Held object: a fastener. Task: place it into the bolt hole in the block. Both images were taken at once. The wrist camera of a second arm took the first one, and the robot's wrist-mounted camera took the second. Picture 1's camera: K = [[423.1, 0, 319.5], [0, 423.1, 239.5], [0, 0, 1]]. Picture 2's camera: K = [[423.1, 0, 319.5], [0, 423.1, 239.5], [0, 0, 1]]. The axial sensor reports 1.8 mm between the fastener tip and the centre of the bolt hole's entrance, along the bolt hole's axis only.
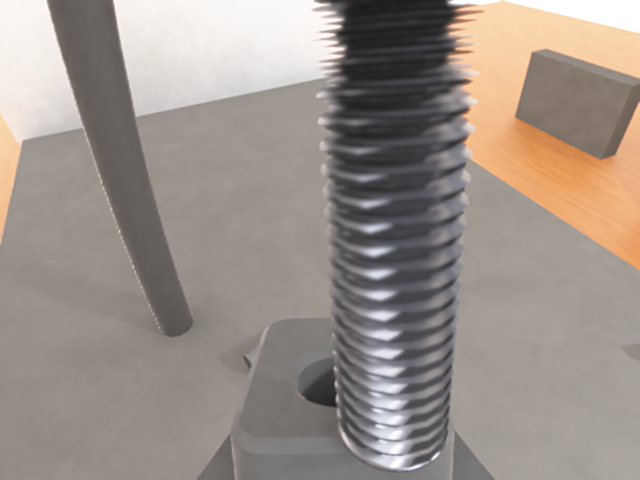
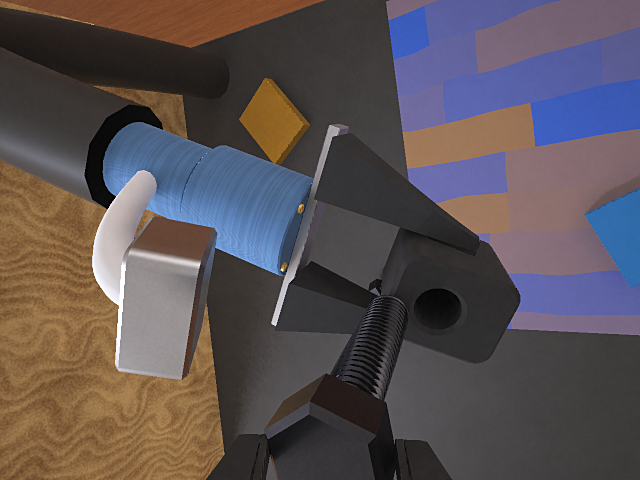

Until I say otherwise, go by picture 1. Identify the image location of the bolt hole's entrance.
(342, 372)
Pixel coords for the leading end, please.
(392, 426)
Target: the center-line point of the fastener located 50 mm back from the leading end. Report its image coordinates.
(394, 155)
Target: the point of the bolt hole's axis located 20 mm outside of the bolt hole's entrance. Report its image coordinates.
(340, 292)
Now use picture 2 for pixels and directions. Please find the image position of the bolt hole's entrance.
(438, 311)
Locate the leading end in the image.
(388, 313)
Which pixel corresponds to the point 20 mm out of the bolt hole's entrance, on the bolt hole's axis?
(442, 335)
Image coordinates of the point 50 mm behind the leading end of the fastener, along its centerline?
(363, 371)
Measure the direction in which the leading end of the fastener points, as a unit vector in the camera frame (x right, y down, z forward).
[0.32, -0.25, 0.91]
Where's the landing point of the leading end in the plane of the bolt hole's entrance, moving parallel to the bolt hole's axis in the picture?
(388, 312)
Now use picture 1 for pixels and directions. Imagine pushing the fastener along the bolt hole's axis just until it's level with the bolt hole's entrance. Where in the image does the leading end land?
(392, 434)
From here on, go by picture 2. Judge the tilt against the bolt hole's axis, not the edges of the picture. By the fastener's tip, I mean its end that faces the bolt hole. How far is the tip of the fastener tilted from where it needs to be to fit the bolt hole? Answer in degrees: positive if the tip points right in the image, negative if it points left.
+9°
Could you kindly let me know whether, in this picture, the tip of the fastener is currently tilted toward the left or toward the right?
The tip is tilted toward the right.
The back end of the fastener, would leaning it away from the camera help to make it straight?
Yes
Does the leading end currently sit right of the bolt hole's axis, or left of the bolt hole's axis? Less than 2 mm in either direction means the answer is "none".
left
